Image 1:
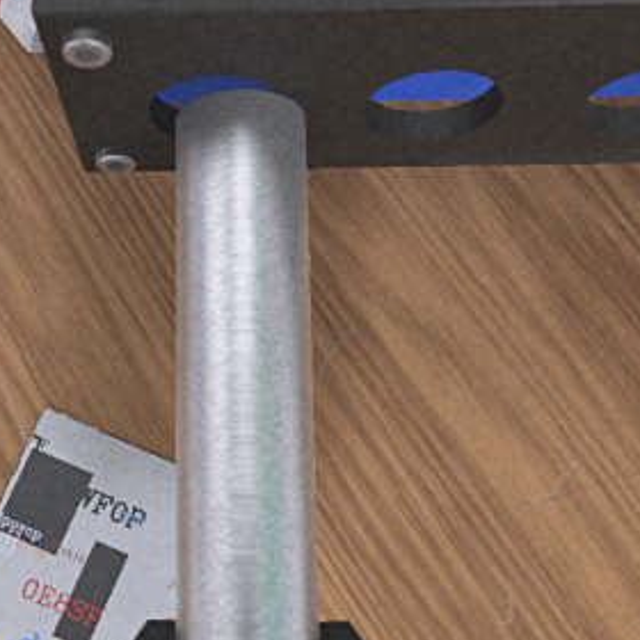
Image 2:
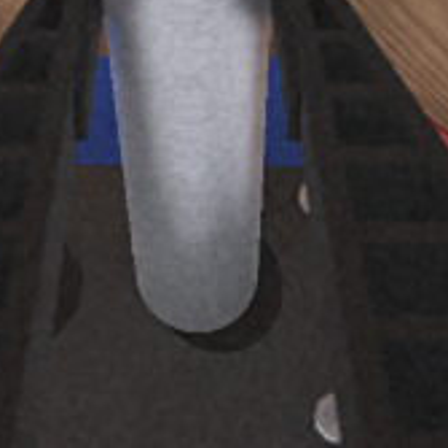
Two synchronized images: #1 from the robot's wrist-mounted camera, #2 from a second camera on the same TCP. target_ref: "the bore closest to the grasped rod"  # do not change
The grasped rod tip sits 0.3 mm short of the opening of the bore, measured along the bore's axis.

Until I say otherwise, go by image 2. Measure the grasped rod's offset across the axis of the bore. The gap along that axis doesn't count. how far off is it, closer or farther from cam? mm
farther, 2.0 mm
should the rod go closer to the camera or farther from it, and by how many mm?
closer to the camera, 2.0 mm
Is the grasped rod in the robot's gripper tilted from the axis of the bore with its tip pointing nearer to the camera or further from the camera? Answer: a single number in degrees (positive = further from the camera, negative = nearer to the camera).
-1
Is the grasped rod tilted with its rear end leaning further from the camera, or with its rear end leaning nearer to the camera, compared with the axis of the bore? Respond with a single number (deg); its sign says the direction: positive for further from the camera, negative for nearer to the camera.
1
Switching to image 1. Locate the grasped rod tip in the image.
[240, 122]
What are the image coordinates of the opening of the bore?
[216, 112]
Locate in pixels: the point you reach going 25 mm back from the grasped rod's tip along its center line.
[243, 302]
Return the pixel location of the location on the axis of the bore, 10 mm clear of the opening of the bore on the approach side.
[216, 183]
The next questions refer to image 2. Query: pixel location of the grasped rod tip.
[196, 267]
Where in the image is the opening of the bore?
[219, 284]
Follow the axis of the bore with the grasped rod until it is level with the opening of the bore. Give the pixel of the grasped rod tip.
[196, 268]
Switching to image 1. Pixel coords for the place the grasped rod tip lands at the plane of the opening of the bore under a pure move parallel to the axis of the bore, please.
[240, 119]
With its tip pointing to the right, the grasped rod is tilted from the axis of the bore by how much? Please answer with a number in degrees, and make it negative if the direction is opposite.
-1
